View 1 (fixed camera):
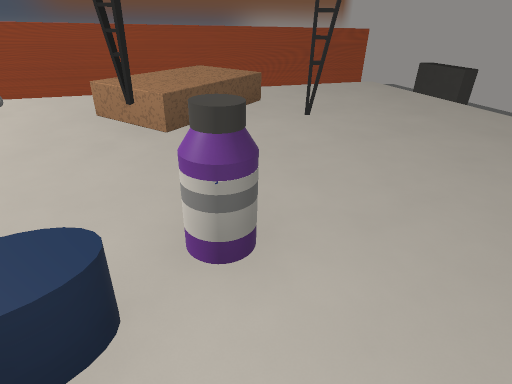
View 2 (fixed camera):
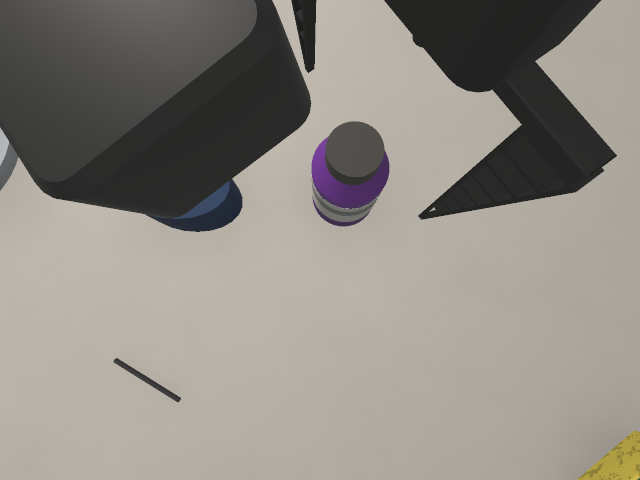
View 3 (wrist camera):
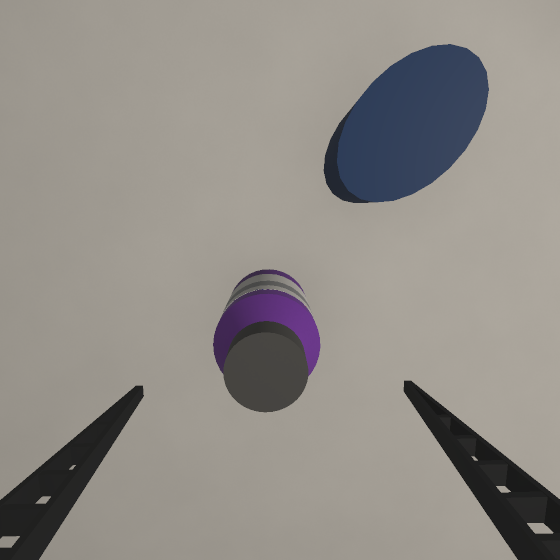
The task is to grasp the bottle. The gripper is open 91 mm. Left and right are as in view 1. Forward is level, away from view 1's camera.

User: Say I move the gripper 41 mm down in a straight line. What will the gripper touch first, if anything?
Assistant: Nothing
